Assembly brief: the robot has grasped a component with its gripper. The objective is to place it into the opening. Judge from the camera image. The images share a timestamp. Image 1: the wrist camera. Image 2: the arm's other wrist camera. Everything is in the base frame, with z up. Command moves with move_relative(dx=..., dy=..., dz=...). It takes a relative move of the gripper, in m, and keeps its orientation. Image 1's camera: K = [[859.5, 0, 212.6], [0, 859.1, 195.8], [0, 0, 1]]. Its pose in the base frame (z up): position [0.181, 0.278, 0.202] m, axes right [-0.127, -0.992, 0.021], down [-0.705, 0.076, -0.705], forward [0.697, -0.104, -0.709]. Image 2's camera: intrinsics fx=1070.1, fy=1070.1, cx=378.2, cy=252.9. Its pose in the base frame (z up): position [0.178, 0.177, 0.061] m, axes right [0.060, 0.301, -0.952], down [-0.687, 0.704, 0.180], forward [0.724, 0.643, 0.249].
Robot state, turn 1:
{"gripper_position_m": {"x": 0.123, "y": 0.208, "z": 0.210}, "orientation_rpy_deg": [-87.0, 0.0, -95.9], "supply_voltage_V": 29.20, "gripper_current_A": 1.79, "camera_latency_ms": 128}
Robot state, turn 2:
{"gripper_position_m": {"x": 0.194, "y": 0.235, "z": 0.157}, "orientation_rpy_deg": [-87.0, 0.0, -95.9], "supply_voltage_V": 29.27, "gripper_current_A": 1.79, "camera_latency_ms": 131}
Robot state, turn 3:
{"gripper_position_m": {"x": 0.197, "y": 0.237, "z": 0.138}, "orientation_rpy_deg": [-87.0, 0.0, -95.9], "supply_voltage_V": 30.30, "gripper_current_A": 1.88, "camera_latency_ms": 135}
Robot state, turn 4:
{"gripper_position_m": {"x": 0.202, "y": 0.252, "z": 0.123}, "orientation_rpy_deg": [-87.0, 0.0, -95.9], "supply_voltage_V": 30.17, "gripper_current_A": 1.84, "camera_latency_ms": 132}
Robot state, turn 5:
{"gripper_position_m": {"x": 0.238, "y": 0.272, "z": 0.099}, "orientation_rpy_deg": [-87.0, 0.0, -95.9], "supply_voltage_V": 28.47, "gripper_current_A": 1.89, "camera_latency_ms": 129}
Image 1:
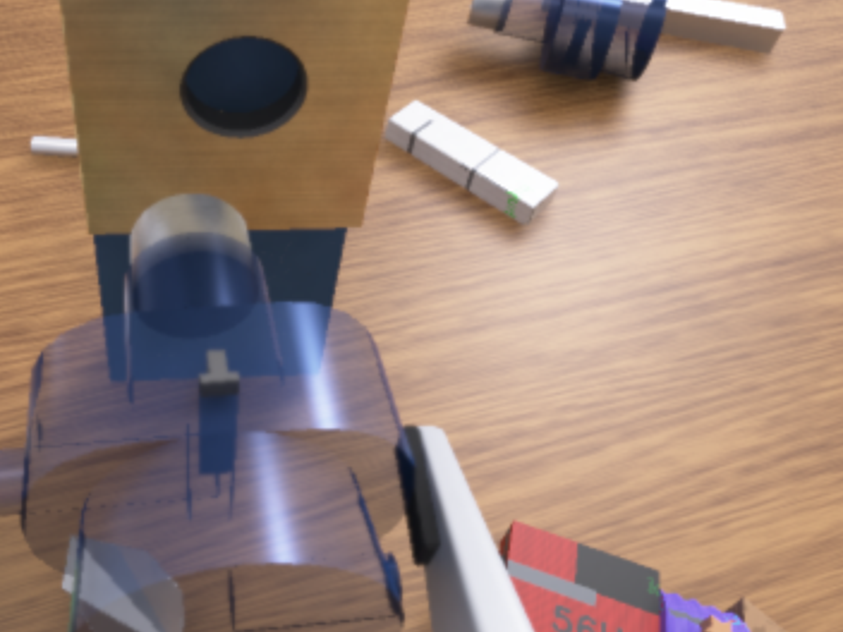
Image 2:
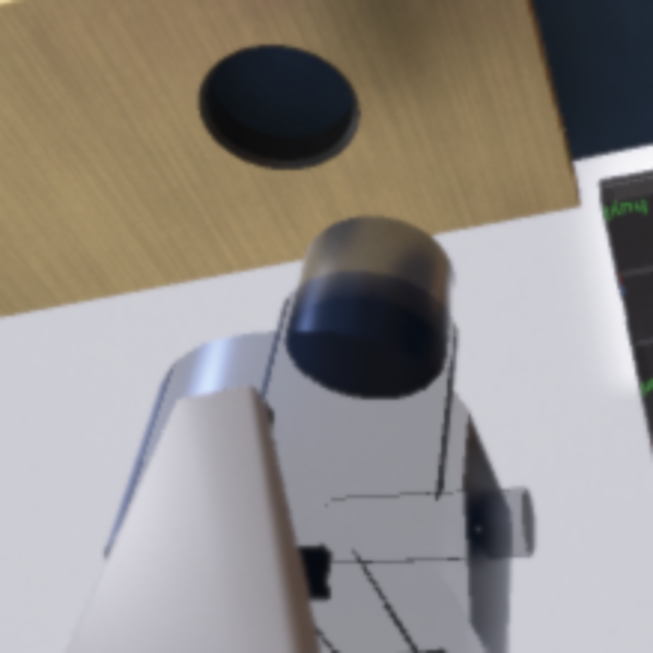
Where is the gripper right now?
{"x": 0.238, "y": 0.272, "z": 0.099}
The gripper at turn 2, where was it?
{"x": 0.194, "y": 0.235, "z": 0.157}
